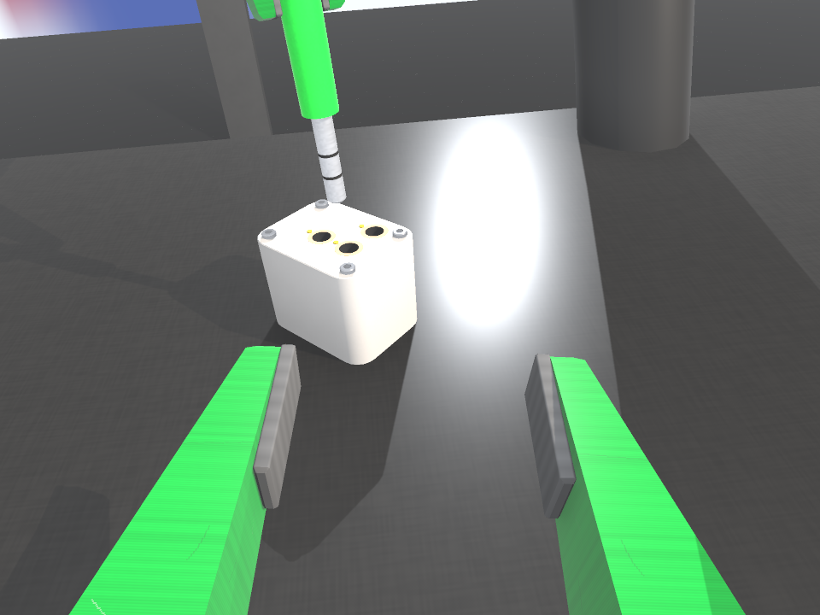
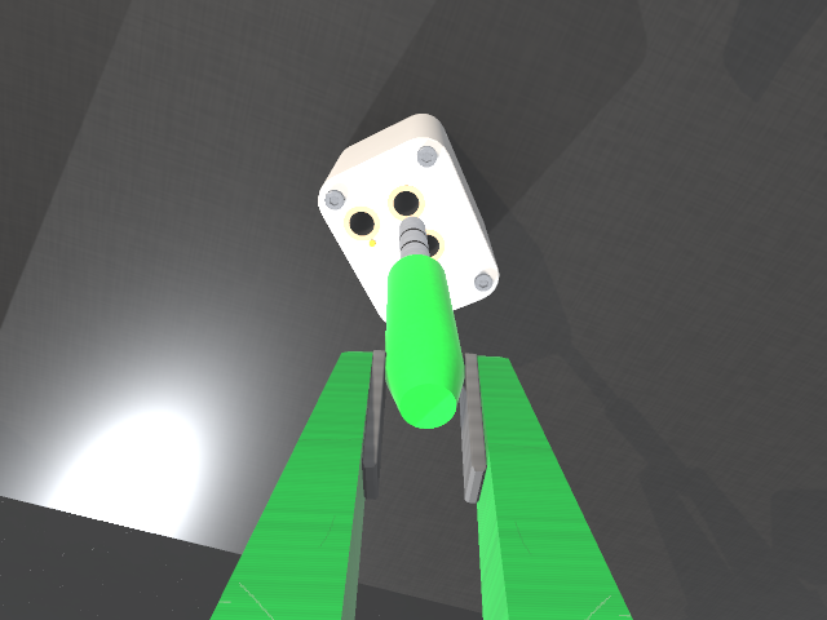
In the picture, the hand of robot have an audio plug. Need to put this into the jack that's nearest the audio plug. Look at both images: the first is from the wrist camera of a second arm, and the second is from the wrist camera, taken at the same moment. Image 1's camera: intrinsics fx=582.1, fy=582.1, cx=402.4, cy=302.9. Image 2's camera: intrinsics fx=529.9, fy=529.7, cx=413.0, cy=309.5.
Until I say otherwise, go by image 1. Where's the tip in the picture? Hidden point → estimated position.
x=337, y=200
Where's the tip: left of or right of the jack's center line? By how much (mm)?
left, 2 mm
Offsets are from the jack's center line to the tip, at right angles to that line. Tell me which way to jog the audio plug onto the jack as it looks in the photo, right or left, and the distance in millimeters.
Right, 2 millimeters
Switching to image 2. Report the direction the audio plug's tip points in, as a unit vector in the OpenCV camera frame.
[-0.03, -0.48, 0.88]
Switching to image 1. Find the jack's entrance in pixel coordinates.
x=348, y=248
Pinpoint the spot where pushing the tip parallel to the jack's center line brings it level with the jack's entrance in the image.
x=344, y=249
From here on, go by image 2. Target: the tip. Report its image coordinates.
x=412, y=227
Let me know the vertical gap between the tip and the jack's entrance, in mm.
19 mm
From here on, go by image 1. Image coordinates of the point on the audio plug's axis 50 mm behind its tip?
x=307, y=41
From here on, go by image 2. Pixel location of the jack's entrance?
x=406, y=203
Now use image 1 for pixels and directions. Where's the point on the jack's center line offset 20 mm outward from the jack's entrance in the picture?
x=342, y=196
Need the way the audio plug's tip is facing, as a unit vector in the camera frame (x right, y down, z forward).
[0.10, 0.77, 0.62]
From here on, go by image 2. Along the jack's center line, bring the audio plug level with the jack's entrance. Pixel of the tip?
x=413, y=203
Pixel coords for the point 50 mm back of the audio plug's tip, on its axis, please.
x=421, y=336
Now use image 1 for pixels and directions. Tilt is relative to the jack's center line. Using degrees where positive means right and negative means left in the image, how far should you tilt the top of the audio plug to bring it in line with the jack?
2°
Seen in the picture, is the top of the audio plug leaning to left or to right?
left
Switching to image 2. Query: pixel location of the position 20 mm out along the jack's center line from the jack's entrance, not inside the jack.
x=404, y=229
